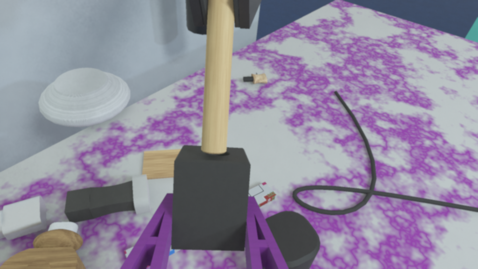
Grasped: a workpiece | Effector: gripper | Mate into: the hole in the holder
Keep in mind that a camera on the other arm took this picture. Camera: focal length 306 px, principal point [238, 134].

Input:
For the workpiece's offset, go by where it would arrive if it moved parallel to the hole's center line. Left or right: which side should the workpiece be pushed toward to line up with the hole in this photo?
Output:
right
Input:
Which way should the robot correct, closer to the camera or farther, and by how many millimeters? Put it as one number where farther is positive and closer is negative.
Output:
+8.2 mm
